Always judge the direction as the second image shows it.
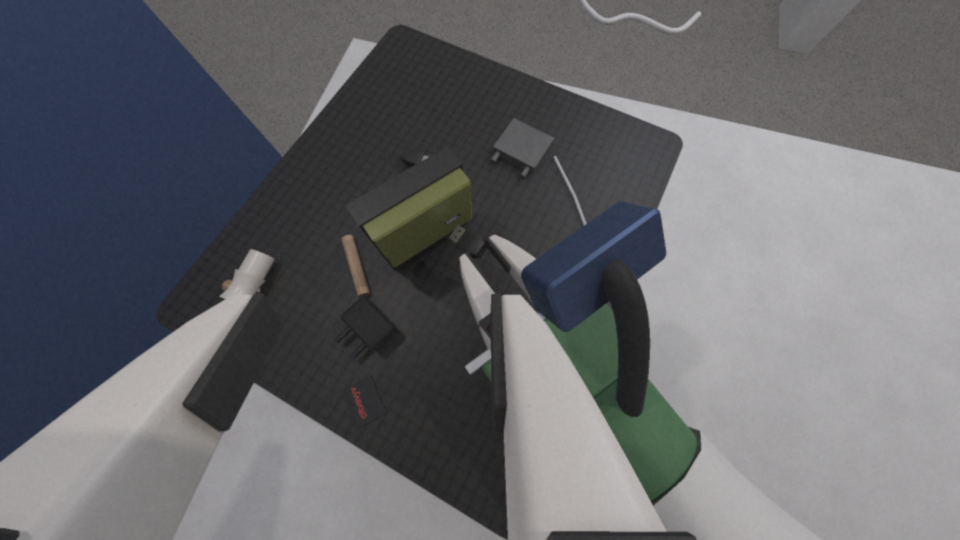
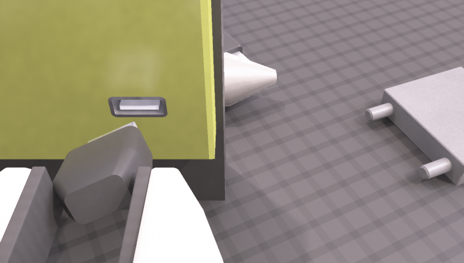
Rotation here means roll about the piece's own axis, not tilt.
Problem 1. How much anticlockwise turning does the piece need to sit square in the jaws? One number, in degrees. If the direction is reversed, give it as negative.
-22.0
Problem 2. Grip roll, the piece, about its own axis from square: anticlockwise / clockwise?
Anticlockwise
